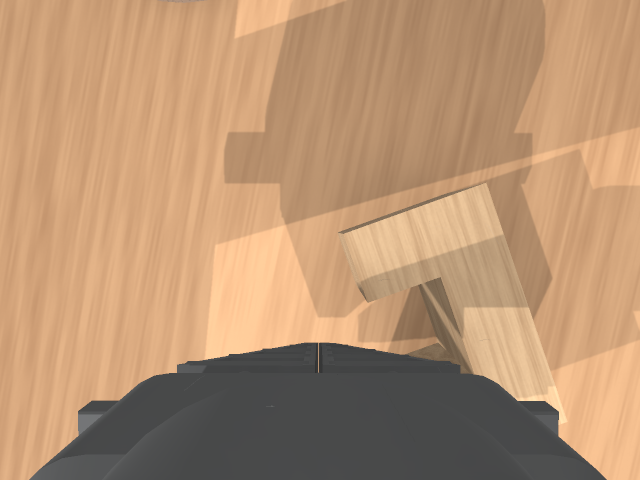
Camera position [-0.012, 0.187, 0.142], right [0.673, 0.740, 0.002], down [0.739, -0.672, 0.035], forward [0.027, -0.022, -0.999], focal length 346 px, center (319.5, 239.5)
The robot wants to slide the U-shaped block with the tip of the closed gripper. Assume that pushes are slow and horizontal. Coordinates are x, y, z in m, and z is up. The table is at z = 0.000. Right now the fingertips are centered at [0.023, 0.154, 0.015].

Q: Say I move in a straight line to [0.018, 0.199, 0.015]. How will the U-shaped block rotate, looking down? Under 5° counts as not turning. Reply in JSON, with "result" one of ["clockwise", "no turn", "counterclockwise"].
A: {"result": "clockwise"}
